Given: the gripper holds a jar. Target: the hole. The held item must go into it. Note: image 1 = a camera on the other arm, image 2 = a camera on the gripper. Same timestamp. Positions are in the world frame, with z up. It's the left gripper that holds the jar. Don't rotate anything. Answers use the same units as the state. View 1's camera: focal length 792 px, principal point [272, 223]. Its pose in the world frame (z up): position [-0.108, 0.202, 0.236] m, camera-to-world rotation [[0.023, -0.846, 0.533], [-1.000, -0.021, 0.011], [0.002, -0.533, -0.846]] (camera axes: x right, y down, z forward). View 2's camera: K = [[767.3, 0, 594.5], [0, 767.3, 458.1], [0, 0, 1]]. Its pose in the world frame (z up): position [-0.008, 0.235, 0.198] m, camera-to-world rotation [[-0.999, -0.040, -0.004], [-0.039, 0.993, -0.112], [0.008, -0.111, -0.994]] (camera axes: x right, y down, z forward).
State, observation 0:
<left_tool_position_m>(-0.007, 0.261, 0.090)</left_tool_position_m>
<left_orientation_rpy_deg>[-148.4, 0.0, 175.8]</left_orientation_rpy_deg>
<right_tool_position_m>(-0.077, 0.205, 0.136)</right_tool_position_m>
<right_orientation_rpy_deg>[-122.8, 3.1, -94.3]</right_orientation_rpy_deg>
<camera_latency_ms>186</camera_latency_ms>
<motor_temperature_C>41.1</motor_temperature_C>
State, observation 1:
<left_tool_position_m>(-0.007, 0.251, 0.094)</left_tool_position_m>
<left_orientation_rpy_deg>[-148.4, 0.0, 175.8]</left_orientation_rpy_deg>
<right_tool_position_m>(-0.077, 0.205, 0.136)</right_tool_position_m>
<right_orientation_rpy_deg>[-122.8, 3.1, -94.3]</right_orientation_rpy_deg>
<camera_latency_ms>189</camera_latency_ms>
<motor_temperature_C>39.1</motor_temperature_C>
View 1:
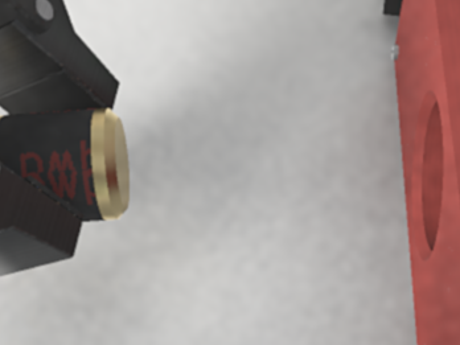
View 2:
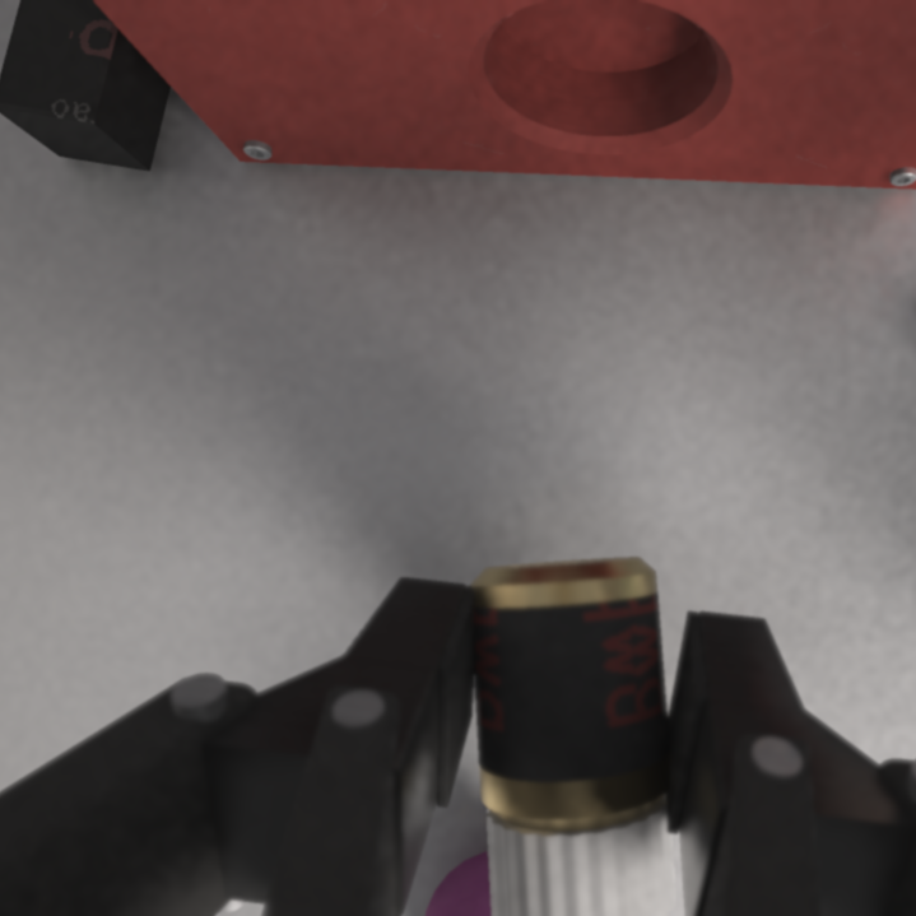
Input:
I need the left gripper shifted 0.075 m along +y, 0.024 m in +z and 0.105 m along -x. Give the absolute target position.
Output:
(-0.112, 0.326, 0.118)

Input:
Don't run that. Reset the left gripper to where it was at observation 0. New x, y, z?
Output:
(-0.007, 0.261, 0.090)
